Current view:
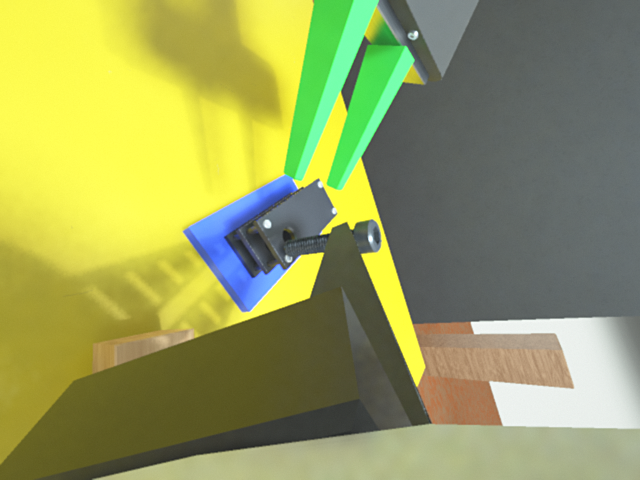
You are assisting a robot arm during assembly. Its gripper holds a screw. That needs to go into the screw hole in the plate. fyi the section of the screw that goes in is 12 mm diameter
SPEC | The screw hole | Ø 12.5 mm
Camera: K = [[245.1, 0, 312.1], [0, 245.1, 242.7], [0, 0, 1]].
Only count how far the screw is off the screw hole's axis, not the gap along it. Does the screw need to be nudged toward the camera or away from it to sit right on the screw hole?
Away from it
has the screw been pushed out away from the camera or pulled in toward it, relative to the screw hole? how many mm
pulled in toward the camera, 9.4 mm
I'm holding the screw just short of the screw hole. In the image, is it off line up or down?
down
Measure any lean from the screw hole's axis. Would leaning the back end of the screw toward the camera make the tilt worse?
No
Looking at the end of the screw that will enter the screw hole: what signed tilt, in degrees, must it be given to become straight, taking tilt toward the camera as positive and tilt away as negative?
-4°
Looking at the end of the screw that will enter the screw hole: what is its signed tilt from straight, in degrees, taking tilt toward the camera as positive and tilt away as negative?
4°
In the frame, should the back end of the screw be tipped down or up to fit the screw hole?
up
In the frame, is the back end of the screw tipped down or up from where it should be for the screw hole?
down
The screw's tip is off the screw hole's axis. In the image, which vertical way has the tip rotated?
Up
